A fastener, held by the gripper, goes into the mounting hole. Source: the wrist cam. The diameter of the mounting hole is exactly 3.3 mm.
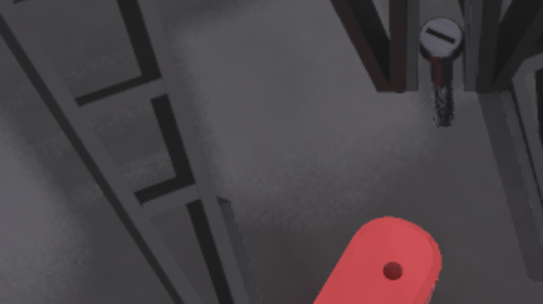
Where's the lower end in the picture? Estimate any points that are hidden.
[443, 119]
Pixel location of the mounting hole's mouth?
[392, 270]
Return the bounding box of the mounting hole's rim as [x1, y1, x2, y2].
[382, 261, 403, 280]
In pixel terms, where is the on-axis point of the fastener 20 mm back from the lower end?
[441, 47]
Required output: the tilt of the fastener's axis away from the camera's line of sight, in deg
27°
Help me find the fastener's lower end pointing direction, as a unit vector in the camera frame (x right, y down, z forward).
[0.07, 0.41, 0.91]
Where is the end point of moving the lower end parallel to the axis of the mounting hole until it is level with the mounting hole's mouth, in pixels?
[411, 236]
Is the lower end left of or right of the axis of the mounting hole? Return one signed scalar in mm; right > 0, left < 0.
+2
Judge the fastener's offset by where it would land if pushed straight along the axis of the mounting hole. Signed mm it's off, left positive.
-2 mm
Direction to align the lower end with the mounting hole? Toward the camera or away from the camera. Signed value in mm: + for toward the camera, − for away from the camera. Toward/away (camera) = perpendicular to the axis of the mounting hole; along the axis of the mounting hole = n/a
+7
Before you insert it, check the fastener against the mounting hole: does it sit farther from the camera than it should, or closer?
Farther
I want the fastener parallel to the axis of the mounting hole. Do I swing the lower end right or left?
left
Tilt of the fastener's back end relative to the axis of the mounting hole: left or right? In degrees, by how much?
left, 7°
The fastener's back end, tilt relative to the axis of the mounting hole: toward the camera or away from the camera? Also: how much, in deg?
toward, 5°
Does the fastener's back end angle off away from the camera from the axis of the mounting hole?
no
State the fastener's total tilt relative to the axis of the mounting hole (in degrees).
9°
